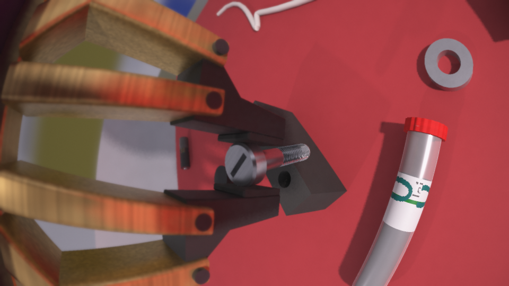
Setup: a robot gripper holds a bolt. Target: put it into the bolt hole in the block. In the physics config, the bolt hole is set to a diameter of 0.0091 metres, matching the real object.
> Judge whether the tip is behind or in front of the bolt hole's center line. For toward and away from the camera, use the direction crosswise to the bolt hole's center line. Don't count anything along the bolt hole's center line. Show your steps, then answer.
Tip at [303, 151], bolt hole at [284, 179]
Gap along the axis ≈ 1.1 mm
Pushed straight in, it lands at [304, 152]
Its miss has a component of 17.9 px toward the viewer
Scale that way ≈ 1.51 px/mm
Offset = 17.9 / 1.51 = 11.9 mm
So: in front

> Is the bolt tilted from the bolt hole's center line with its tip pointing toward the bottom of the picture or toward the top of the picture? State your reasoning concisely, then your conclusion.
Tip at [303, 151]
30 mm back along its center line: [261, 160]
If it were straight, that would be at [253, 143]
The difference has a component of 16.7 px toward the bottom of the picture
At about 2.69 px/mm, that's 16.7 / 2.69 = 6.2 mm
Its back end leans asin(6.2 / 30) = 12° that way, so its tip points toward the top of the picture
So: up

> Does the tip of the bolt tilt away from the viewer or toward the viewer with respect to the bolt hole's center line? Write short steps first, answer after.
If it were straight, the bolt would be seen about 40° from end-on
It's seen about 31° from end-on
Its back end leans 40 - 31 = 9° toward the viewer, so its tip points away from the viewer
So: away

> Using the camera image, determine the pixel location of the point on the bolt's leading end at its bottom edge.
[303, 159]

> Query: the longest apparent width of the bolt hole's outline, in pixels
18 px

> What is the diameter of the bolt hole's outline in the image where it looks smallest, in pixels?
13 px

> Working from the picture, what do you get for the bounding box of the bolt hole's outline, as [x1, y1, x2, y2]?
[278, 170, 290, 187]

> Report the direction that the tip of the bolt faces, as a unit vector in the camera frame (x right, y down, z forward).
[0.69, -0.08, 0.72]

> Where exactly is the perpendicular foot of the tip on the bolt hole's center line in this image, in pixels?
[282, 179]

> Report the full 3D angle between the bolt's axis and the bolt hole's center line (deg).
15°
